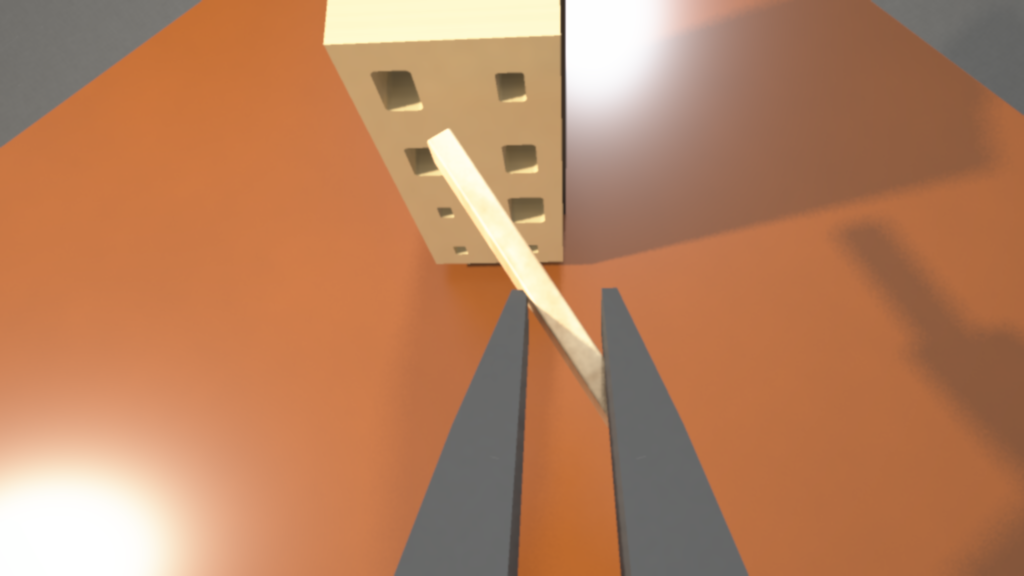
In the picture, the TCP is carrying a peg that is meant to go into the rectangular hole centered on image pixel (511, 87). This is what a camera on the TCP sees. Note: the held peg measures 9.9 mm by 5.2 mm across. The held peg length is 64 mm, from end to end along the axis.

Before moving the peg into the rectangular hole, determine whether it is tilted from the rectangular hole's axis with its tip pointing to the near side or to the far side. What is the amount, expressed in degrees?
Far side, 3°

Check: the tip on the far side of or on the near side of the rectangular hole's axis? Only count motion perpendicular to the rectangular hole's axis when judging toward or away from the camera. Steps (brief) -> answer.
Tip at (442, 146), rectangular hole at (511, 87)
Gap along the axis ≈ 12.6 mm
Pushed straight in, it lands at (444, 90)
Its miss has a component of 5.6 px to the far side
Scale that way ≈ 2.73 px/mm
Offset = 5.6 / 2.73 = 2.1 mm
Answer: Far side

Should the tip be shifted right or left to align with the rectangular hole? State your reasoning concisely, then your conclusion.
Tip at (442, 146), rectangular hole at (511, 87)
Gap along the axis ≈ 12.6 mm
Pushed straight in, it lands at (444, 90)
Its miss has a component of 66.5 px left
Scale that way ≈ 4.92 px/mm
Offset = 66.5 / 4.92 = 13.5 mm
Answer: Right

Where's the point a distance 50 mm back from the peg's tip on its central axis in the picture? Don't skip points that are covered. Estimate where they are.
(580, 355)

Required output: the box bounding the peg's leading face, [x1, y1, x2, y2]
[426, 127, 457, 163]

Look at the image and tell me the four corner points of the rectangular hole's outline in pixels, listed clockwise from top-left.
(494, 73), (523, 72), (526, 101), (499, 102)

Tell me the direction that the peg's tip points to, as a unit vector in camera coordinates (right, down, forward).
[-0.52, -0.81, 0.27]

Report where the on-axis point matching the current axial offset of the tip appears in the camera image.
(510, 143)
